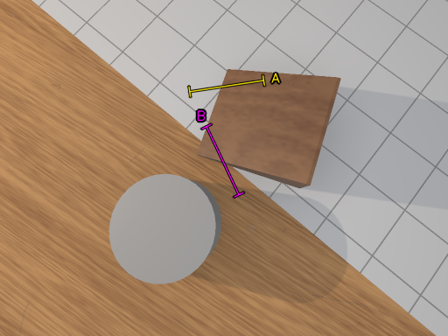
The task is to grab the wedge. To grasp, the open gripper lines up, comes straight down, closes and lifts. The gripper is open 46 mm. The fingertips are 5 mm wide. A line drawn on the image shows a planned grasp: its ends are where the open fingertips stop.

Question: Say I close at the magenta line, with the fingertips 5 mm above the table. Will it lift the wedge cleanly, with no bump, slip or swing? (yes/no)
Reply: no
